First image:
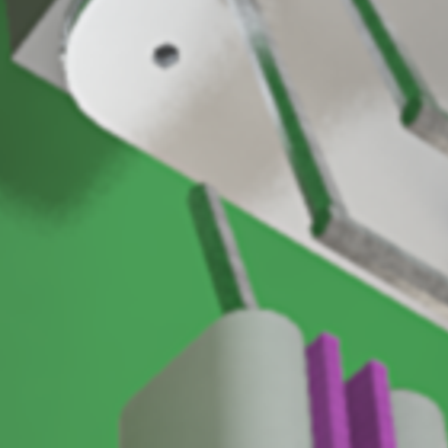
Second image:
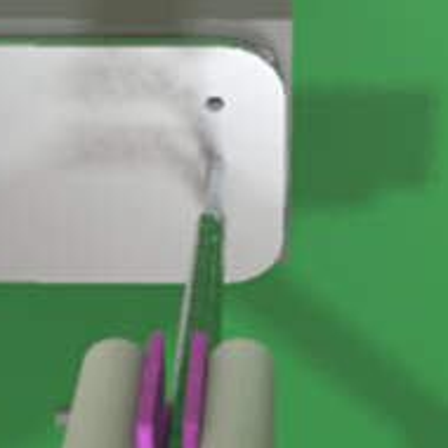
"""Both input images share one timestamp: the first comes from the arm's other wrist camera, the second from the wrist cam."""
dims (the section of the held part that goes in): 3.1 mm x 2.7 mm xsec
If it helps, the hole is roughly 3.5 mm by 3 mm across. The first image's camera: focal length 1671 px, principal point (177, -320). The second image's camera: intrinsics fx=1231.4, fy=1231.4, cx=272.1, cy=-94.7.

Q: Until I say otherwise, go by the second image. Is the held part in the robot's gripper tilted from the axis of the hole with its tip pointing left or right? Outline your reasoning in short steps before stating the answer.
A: Tip at (206, 220)
30 mm back along its center line: (183, 400)
If it were straight, that would be at (194, 400)
The difference has a component of 11.1 px left
At about 8.51 px/mm, that's 11.1 / 8.51 = 1.3 mm
Its back end leans asin(1.3 / 30) = 2° that way, so its tip points right
Answer: right
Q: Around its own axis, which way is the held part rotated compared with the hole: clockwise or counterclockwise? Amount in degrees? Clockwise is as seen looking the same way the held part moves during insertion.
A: Unclear from this view: probably between 23° clockwise and 5° counterclockwise. A closer look or another angle would help.
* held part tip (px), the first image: (201, 194)
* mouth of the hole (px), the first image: (165, 55)
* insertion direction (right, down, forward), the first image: [-0.15, -0.27, 0.95]
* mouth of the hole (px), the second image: (215, 103)
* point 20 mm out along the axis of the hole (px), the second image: (209, 190)
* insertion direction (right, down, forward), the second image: [0.00, -0.48, 0.88]
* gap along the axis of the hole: 26.7 mm
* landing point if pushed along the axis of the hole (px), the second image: (214, 101)
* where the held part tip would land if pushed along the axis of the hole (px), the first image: (163, 59)
